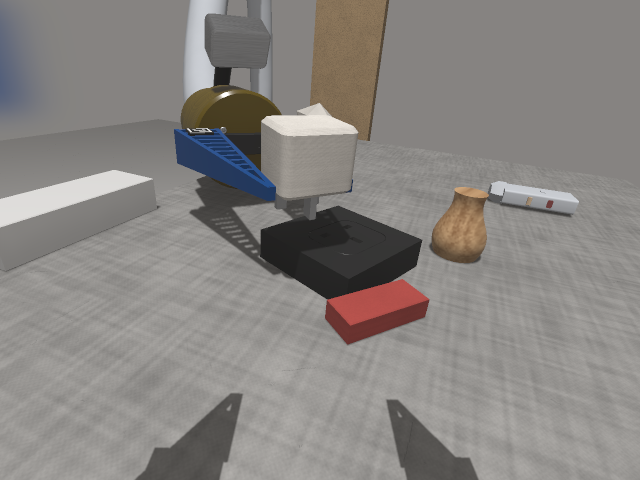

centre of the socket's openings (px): (347, 235)
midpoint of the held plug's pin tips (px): (303, 212)
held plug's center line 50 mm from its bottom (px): (309, 126)
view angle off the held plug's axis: 65°
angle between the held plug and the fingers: 93°
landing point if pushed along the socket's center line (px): (301, 241)
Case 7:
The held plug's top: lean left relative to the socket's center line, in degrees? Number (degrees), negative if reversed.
0
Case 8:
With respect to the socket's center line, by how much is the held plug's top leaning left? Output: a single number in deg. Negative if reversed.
0
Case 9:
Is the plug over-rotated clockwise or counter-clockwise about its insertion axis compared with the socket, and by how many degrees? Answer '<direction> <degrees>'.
clockwise 17
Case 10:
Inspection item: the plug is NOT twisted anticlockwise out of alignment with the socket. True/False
True
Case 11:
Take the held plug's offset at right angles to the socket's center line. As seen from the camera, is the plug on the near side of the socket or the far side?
near
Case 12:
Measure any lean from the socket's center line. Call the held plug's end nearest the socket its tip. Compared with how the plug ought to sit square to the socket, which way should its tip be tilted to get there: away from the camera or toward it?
Toward it
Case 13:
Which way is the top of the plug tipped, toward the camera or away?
toward
